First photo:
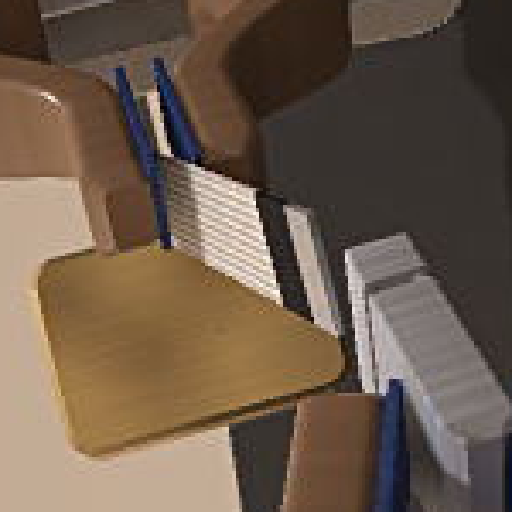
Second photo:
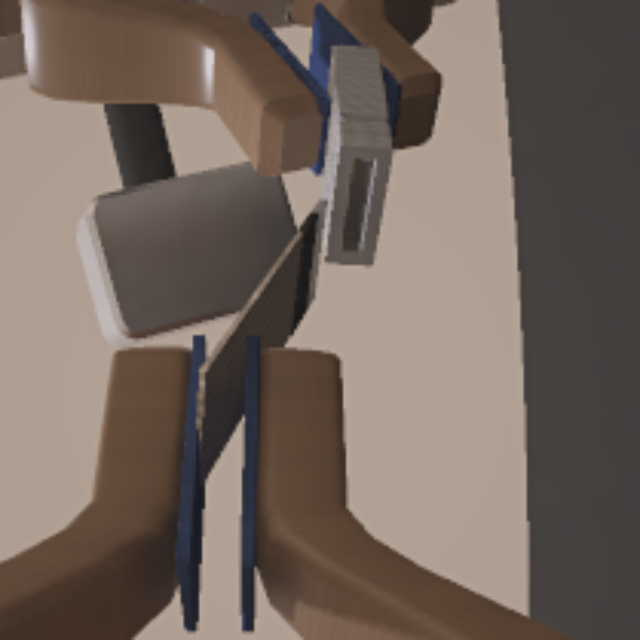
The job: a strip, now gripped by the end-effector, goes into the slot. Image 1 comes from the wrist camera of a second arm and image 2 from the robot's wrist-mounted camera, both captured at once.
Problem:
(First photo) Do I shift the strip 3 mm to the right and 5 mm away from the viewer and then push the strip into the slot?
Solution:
Not yet. Tilt the strip's back end 21° to the right and 11° toward the viewer, pivoting on its tip. Then make that move, and slide it straight in.
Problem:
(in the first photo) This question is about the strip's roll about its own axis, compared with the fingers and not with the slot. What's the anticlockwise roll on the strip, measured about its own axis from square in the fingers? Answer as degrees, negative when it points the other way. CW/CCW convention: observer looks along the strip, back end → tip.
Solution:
-4
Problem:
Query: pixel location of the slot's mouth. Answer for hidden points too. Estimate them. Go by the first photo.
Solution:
[383, 314]
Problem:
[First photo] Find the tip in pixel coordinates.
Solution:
[325, 275]
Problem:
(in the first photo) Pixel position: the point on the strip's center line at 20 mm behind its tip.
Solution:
[226, 228]
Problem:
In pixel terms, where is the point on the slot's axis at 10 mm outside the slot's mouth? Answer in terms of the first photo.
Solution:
[349, 252]
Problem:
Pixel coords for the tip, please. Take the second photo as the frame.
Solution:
[317, 249]
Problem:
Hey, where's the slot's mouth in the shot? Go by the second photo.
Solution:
[357, 208]
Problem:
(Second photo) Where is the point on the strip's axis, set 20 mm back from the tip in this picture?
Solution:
[266, 327]
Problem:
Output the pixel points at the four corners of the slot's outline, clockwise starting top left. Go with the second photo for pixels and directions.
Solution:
[356, 160], [374, 161], [359, 253], [342, 252]
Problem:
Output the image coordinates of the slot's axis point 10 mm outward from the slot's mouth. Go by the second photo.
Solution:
[362, 266]
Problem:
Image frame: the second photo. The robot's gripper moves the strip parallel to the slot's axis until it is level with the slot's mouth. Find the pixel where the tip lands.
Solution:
[316, 234]
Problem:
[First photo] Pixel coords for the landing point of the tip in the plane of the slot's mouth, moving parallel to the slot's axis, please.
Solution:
[334, 293]
